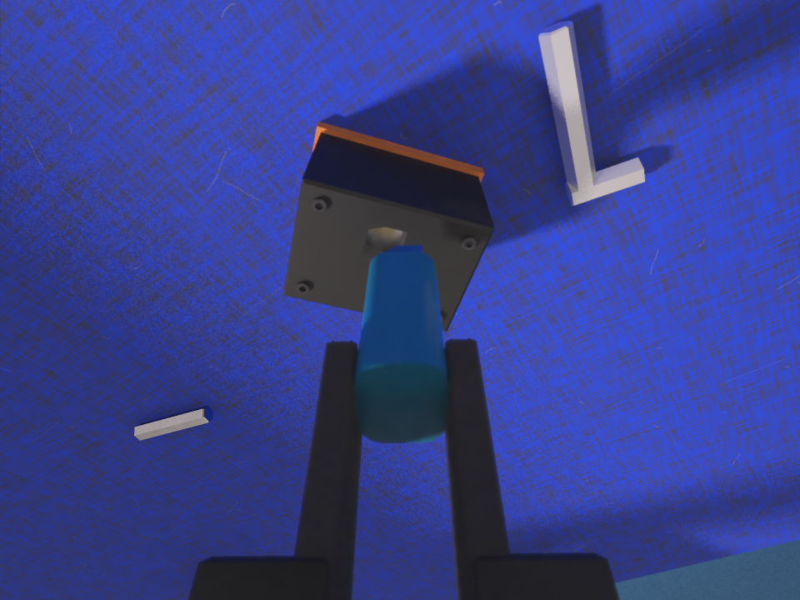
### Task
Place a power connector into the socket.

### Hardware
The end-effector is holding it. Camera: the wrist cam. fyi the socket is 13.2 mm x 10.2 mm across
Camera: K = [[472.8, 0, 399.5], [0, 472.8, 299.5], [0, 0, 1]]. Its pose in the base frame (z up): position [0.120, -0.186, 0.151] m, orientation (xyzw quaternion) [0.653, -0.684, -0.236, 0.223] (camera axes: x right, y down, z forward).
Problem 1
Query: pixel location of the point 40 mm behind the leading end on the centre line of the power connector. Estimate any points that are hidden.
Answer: (402, 372)

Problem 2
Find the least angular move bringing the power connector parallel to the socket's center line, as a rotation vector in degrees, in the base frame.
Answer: [0, -6, 0]

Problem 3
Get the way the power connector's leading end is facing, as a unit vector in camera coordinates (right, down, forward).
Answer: [0.01, -0.53, 0.85]

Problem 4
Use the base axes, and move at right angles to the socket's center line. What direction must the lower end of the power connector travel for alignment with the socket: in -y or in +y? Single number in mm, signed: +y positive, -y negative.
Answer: +5.5

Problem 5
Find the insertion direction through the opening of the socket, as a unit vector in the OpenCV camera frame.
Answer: [0.00, -0.61, 0.79]

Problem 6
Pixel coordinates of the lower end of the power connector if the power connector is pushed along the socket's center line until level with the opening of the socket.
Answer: (402, 243)

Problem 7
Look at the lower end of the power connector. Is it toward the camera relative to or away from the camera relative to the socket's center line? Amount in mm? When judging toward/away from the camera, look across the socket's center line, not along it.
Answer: Toward, 1.7 mm

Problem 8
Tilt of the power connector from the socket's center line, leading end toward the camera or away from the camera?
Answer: Away

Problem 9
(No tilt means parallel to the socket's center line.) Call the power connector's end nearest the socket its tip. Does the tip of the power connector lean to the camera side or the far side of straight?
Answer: It leans to the far side, by 6°.

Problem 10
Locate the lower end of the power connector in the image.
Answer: (402, 267)

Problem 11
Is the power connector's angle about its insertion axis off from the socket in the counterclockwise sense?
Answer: Yes.

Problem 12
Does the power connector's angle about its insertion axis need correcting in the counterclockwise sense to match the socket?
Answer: No.

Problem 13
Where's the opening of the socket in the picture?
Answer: (382, 248)
